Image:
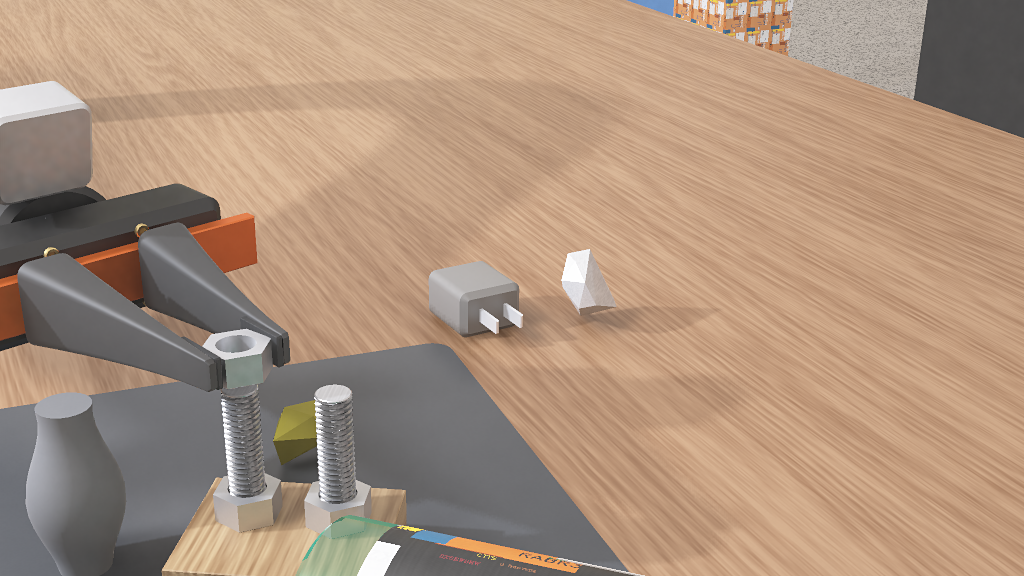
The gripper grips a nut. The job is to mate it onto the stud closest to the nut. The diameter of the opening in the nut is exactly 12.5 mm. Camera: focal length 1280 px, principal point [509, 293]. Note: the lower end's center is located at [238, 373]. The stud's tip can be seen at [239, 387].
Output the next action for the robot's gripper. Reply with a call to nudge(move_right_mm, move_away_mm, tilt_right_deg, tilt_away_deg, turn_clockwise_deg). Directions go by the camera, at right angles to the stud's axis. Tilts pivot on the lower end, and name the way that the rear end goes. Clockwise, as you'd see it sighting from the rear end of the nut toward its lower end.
nudge(0.0, 0.2, 0, 0, 0)
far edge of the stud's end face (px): [238, 378]
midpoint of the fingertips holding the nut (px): [250, 362]
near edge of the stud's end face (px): [240, 395]
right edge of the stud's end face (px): [258, 385]
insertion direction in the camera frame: [-0.01, 0.92, 0.40]
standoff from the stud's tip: 4.9 mm
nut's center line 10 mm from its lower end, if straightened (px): [235, 344]
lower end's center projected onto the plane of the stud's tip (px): [239, 387]
